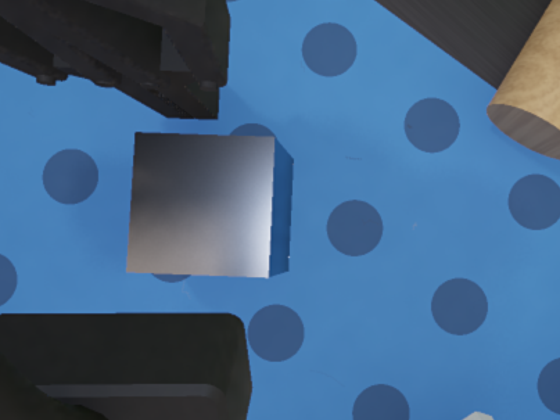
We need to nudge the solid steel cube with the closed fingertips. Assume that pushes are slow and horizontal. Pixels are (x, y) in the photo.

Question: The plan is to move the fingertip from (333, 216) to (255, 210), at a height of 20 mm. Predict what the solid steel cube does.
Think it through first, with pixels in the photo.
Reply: In the photo, it goes mostly left.
The center of mass is at (219, 208).
The push's line passes through the center of mass.
Pushing left, through the center of mass, slides it with almost no turn.
Answer: It slides along with almost no turn.
